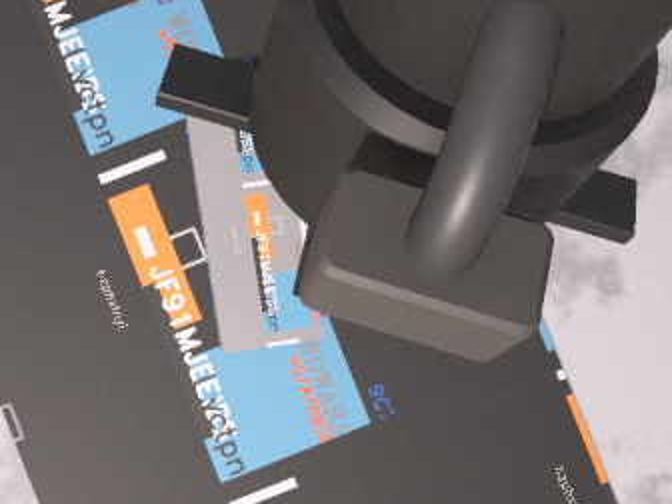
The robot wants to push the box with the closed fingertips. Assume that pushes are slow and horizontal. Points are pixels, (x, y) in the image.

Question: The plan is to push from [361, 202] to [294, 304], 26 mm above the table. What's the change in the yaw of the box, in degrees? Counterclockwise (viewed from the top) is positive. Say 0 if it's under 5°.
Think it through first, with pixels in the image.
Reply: In the image, it goes mostly down.
The center of mass is at [251, 226].
The push's line passes right of the center of mass.
Pushing down, right of the center of mass, turns it clockwise.
Answer: -15
